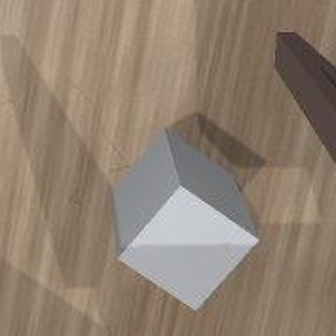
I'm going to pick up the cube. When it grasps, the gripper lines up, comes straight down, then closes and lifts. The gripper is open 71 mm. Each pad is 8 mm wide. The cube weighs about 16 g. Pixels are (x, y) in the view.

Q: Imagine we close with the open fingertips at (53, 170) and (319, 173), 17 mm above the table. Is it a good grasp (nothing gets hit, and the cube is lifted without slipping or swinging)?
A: No
